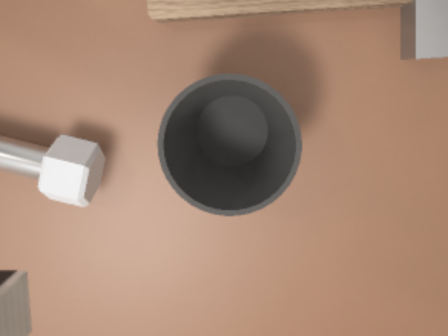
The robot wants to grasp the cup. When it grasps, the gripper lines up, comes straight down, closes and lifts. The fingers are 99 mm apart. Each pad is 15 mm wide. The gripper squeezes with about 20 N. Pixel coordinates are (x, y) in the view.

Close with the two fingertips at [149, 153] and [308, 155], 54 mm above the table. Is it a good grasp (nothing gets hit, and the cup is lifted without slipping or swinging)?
Yes
